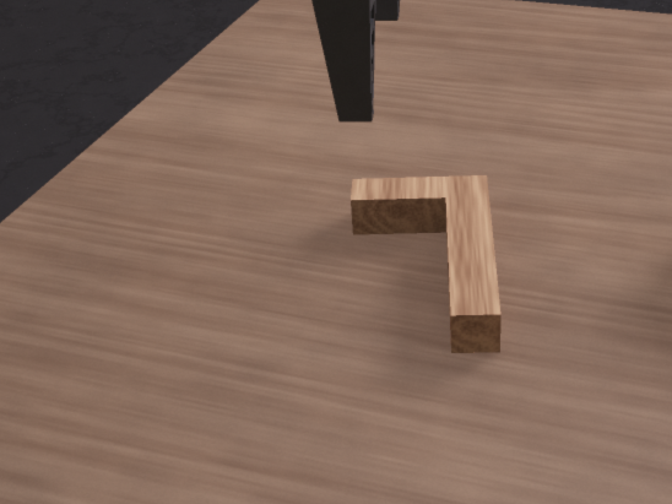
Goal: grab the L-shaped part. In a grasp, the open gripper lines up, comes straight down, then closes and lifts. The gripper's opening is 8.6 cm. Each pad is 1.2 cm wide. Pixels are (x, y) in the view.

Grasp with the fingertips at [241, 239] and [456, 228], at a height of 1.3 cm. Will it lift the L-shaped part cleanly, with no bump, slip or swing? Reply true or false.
false
